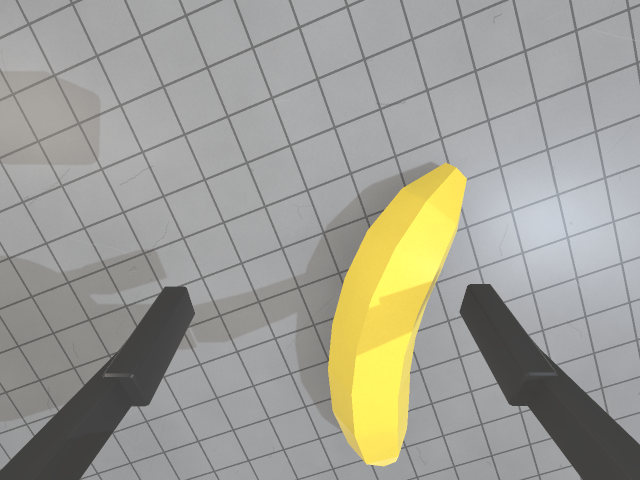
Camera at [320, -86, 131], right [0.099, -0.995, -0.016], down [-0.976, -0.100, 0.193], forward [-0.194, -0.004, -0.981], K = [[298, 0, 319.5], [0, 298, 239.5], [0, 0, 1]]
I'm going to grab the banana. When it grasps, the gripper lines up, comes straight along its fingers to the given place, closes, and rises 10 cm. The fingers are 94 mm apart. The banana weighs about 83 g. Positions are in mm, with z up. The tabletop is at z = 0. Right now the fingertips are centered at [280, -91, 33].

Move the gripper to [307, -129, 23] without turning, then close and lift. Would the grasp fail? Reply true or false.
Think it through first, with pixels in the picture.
Open fingertips: [310, 229] and [570, 226]
Their height above the table: 23 mm
Way in: clear.
The fingers overlap it by 9 mm from their tips.
They meet a corner or a slope.
That's too steep for friction to hold.
Answer: true

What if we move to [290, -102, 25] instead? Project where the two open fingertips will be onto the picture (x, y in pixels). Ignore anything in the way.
[231, 268] and [487, 266]
